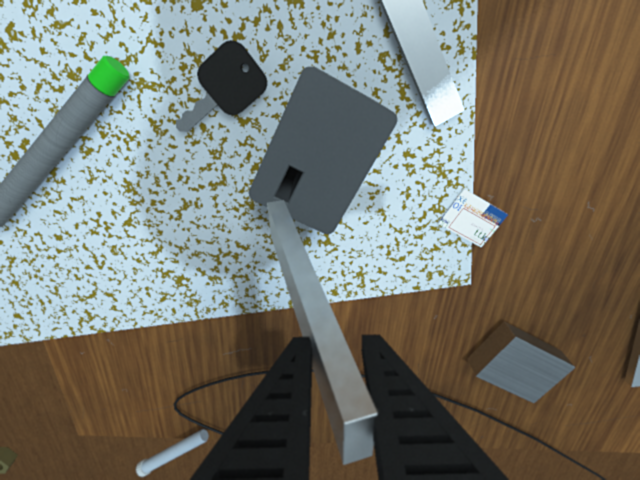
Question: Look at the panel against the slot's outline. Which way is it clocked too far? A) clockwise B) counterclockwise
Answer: B
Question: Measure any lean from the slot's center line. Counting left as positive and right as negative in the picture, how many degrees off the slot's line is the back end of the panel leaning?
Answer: -17.7°
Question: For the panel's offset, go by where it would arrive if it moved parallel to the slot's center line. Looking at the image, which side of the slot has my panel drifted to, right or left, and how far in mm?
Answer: Left, 0.7 mm
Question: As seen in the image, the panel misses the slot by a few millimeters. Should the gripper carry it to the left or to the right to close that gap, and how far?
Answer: To the right, 0.7 mm
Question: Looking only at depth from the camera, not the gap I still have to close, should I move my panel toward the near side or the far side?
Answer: Toward the near side.
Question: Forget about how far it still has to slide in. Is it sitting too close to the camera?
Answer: No
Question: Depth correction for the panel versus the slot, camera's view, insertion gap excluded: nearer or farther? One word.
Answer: nearer
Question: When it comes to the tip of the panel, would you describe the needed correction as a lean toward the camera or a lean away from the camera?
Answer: Away
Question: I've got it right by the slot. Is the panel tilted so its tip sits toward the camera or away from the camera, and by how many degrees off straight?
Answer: Tip toward the camera, 2.5°
